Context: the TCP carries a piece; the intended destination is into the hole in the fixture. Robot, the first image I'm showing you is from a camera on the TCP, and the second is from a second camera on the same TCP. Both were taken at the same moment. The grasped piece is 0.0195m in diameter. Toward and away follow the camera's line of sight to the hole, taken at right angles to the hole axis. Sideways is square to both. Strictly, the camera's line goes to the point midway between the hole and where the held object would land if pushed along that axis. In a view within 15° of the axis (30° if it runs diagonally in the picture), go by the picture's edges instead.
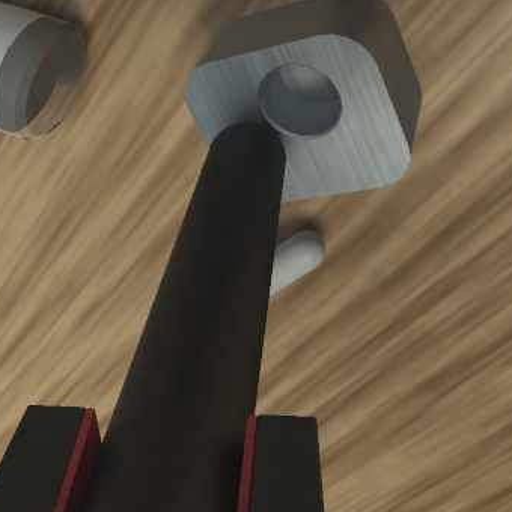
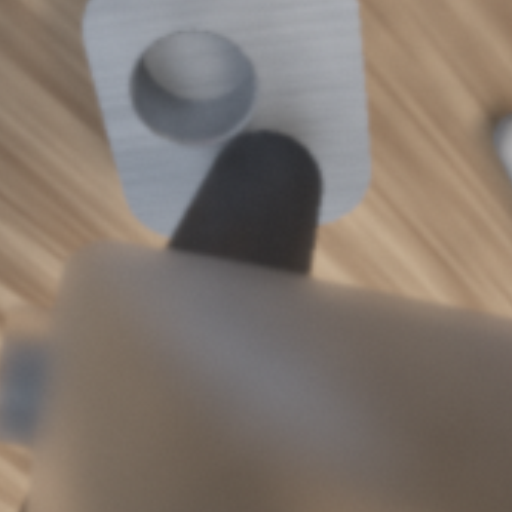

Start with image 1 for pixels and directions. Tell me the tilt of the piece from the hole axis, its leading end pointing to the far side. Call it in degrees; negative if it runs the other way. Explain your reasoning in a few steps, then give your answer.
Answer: Leading end at (247, 158)
50 mm back along its center line: (215, 288)
If it were straight, that would be at (158, 322)
The difference has a component of 46.4 px to the near side
At about 3.61 px/mm, that's 46.4 / 3.61 = 12.9 mm
Its tail end leans asin(12.9 / 50) = 15° that way, so its leading end points to the far side
Answer: 15
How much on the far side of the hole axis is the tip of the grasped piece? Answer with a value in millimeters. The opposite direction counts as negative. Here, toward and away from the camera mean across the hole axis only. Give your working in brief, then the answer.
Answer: Image 1: leading end at (247, 158), hole at (299, 102)
Image 2: leading end at (265, 186), hole at (193, 90)
Let g be the gap along the axis, d the offset away from image 1's camera, and s the offset to the right in image 1
s ≈ -5.1 mm
In image 1 it looks 18.1 mm out along the axis: 0.59 g + 0.8 d + 0.02 s = 18.1
In image 2 it looks 13.9 mm across the axis (right is positive): 0.87 d + 0.49 s = 13.9
Solving: g = 5.3 mm, d = 18.8 mm
Answer: 18.8
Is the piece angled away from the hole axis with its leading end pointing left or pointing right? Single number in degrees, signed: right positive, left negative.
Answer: -7
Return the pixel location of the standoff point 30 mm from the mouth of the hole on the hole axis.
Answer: (260, 181)
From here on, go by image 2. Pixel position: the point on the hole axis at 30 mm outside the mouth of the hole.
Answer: (182, 190)
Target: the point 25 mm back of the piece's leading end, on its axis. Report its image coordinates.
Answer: (247, 240)
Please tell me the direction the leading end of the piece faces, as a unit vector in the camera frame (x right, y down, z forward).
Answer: [0.13, -0.44, 0.89]
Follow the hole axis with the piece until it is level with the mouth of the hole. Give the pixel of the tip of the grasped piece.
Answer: (265, 170)
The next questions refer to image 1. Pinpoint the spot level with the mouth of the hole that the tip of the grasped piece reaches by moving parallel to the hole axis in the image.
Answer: (253, 146)
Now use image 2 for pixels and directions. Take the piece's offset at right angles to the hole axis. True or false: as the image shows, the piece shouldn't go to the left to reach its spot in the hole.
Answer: False
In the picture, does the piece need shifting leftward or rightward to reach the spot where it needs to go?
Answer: It needs shifting leftward.
